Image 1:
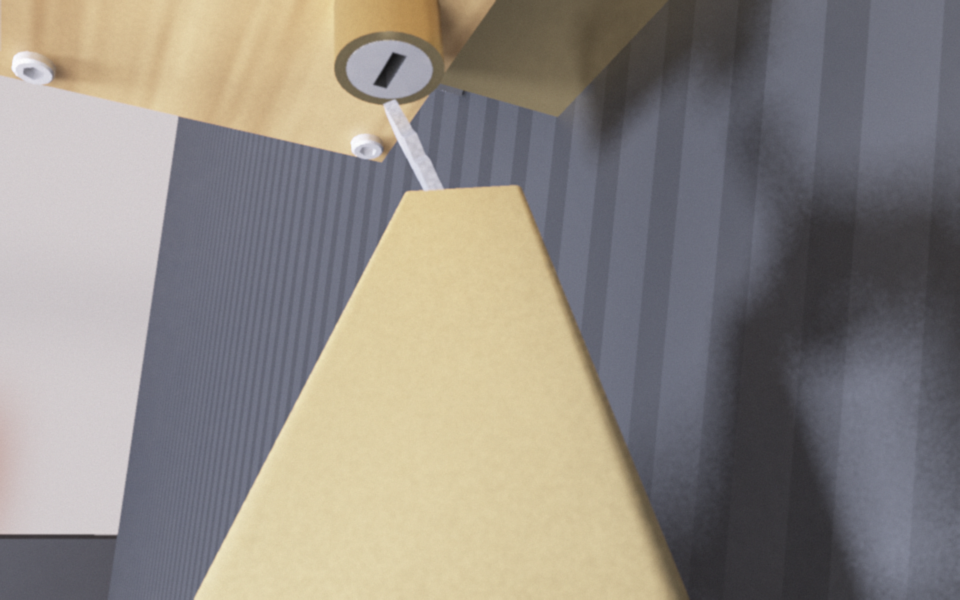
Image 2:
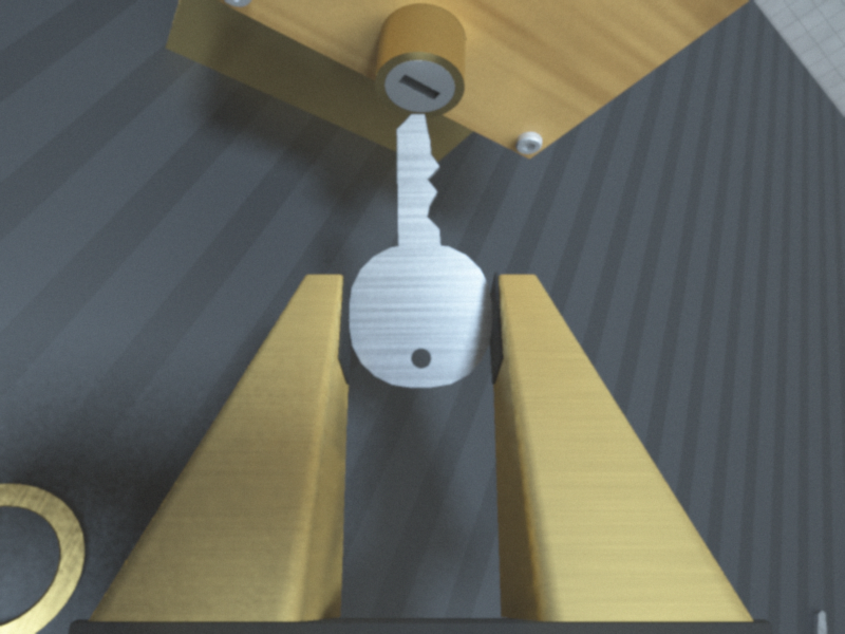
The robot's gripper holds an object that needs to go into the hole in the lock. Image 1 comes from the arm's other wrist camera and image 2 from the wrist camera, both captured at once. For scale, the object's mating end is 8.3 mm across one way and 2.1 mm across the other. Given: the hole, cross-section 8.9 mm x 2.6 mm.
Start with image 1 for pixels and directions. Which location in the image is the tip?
(390, 106)
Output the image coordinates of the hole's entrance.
(389, 70)
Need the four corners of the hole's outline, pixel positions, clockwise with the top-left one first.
(392, 51), (407, 56), (386, 88), (372, 84)
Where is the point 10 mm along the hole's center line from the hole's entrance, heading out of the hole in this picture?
(391, 119)
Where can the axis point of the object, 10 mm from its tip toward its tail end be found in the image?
(413, 149)
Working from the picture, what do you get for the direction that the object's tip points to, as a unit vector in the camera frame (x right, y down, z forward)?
[-0.41, -0.79, 0.46]
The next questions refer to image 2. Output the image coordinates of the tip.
(418, 116)
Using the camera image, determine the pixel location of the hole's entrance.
(419, 87)
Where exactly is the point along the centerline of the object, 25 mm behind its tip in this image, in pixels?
(419, 240)
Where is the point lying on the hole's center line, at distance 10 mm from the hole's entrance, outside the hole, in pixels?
(417, 126)
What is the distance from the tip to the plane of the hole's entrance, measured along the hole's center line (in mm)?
7.5
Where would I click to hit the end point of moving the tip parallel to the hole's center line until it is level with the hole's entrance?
(419, 87)
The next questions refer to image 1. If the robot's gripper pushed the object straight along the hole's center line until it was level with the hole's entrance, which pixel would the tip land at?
(389, 70)
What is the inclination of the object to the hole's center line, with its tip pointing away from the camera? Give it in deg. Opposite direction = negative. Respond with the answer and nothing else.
7
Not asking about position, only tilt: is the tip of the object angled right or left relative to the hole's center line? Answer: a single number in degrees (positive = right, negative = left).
-19
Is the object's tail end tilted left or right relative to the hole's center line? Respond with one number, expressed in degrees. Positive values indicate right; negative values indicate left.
19
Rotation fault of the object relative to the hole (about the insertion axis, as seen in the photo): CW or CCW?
CCW
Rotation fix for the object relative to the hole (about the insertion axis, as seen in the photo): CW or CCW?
CW
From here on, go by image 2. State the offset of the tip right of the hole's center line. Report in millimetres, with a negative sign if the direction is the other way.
0.0
